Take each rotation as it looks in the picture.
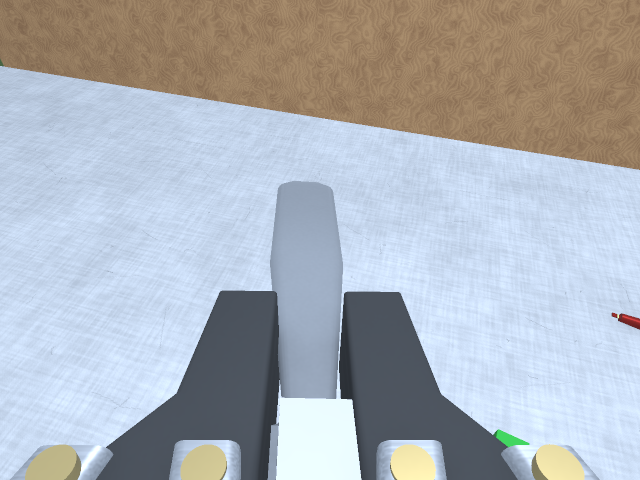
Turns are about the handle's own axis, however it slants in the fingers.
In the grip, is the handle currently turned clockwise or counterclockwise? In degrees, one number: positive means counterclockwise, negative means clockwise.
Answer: -4
